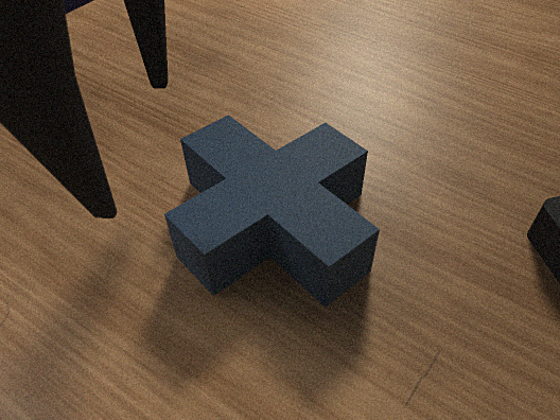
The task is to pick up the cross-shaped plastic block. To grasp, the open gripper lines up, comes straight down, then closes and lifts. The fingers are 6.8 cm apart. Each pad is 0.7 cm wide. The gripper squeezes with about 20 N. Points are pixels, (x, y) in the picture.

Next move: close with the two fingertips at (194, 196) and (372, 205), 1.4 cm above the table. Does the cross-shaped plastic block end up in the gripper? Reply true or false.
true
